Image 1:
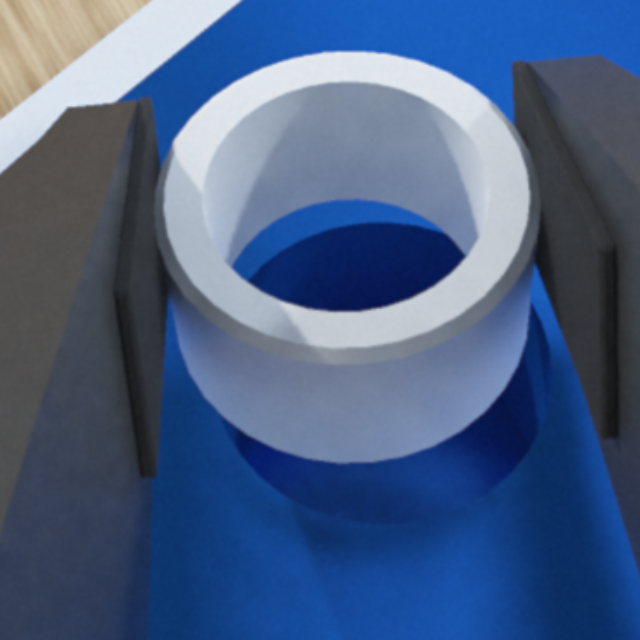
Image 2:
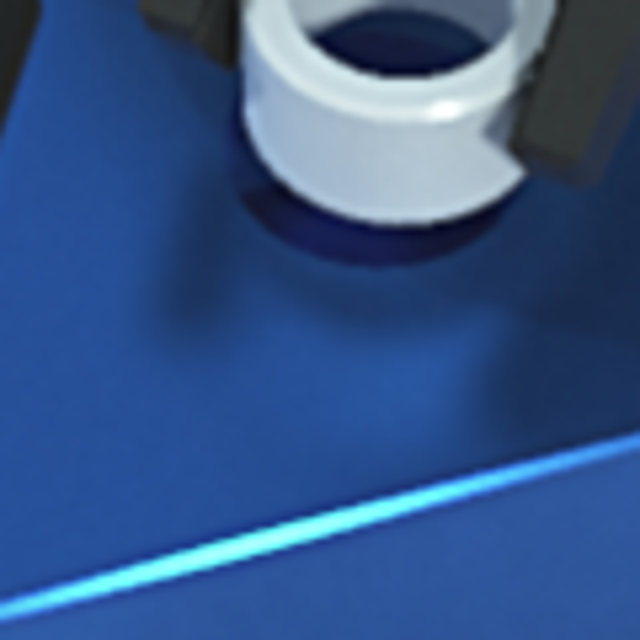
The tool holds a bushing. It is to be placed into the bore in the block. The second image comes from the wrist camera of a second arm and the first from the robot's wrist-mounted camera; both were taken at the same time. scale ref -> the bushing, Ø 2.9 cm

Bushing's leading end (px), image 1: [350, 304]
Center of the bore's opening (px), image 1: [380, 364]
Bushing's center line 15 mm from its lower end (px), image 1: [344, 198]
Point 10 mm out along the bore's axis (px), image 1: [379, 308]
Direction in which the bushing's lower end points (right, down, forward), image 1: [0.10, 0.59, 0.80]
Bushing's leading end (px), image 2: [399, 96]
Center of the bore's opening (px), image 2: [375, 146]
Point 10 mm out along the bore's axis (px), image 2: [380, 78]
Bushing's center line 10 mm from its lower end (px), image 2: [402, 28]
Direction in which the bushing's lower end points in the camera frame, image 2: [-0.05, 0.68, 0.74]
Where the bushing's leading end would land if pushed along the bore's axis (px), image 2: [394, 160]
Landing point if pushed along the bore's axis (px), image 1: [352, 357]

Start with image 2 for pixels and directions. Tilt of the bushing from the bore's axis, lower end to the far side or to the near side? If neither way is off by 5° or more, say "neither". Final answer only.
neither

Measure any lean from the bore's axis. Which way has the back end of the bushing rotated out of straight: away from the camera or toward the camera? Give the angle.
Toward the camera, 3°

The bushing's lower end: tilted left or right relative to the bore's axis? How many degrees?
Right, 1°

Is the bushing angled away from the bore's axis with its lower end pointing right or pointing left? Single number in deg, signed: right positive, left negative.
+1

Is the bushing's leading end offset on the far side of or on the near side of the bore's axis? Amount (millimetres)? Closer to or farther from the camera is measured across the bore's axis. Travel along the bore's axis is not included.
Near side, 2 mm

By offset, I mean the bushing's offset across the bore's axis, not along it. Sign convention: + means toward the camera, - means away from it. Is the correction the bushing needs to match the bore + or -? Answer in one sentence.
The correction is -.
